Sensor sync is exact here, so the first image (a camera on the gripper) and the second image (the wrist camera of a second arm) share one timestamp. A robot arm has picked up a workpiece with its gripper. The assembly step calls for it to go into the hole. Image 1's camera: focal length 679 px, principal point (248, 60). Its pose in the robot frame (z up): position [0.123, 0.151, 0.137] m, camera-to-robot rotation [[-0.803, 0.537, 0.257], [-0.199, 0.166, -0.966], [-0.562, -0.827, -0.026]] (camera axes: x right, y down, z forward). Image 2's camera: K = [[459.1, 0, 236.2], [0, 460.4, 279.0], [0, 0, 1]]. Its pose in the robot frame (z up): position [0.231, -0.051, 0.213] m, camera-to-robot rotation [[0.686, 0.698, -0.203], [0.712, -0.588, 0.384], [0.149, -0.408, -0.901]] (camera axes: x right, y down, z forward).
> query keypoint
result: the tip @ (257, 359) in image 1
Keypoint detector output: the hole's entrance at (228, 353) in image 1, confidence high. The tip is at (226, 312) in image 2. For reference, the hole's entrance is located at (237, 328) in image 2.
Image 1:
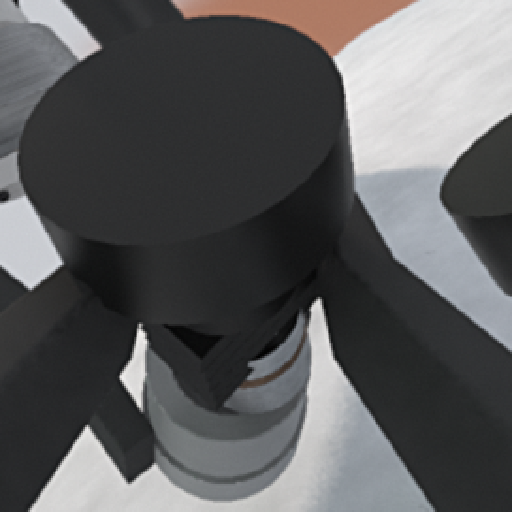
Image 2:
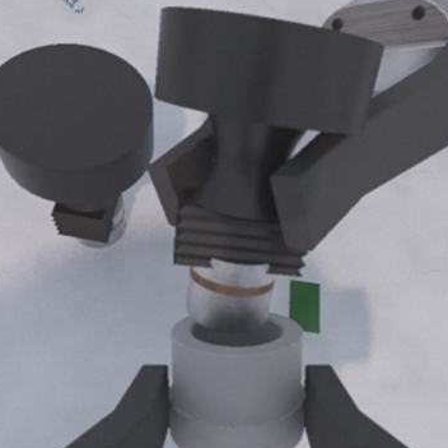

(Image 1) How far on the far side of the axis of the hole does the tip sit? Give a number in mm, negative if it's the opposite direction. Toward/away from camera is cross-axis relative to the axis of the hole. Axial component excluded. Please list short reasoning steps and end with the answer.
Image 1: tip at (257, 359), hole at (228, 353)
Image 2: tip at (226, 312), hole at (237, 328)
Let g be the gap along the axis, d the offset away from image 1's camera, and s the offset to the right in image 1
s ≈ 7.4 mm
In image 1 it looks -0.9 mm out along the axis: 0.45 g + 0.89 d - 0.04 s = -0.9
In image 2 it looks 5.3 mm out along the axis: 0.94 g - 0.25 d + 0.24 s = 5.3
Solving: g = 3.1 mm, d = -2.3 mm
Answer: -2.3
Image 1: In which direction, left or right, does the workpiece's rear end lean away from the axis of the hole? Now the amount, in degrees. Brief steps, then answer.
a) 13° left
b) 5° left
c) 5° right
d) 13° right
Tip at (257, 359)
50 mm back along its center line: (218, 233)
If it were straight, that would be at (274, 240)
The difference has a component of 56.7 px left
At about 4.89 px/mm, that's 56.7 / 4.89 = 11.6 mm
Its rear end leans asin(11.6 / 50) = 13° that way, so its tip points right
Answer: a
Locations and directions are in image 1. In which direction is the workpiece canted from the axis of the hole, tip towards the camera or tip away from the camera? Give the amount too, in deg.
1° towards
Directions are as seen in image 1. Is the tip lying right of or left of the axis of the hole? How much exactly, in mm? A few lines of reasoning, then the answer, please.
Tip at (257, 359), hole at (228, 353)
Gap along the axis ≈ 3.1 mm
Pushed straight in, it lands at (256, 365)
Its miss has a component of 29.3 px right
Scale that way ≈ 3.94 px/mm
Offset = 29.3 / 3.94 = 7.4 mm
Answer: 7.4 mm right
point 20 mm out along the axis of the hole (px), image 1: (232, 311)
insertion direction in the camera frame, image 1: [-0.06, 0.77, 0.64]
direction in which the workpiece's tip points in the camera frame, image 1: [0.17, 0.78, 0.60]
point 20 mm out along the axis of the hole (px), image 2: (237, 268)
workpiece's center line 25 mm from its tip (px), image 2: (237, 243)
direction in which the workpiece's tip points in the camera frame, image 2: [-0.15, 0.90, 0.41]
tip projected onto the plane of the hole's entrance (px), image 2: (226, 321)
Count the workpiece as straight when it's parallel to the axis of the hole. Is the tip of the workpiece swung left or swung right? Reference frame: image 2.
It's swung left.
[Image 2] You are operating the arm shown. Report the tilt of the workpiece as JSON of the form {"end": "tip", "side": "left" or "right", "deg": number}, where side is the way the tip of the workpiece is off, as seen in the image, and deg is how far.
{"end": "tip", "side": "left", "deg": 9}
